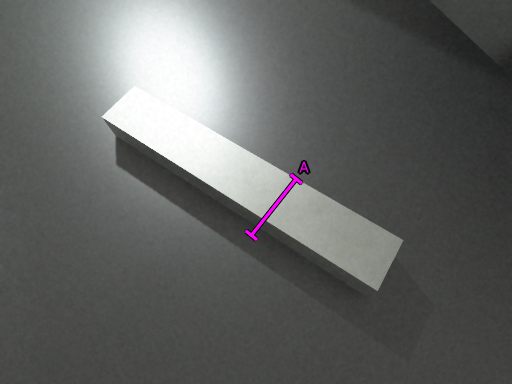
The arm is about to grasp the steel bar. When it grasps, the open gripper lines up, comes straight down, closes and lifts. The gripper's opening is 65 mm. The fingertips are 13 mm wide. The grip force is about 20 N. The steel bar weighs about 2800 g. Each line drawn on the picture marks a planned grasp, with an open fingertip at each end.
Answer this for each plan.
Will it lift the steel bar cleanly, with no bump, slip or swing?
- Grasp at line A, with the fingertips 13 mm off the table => No.
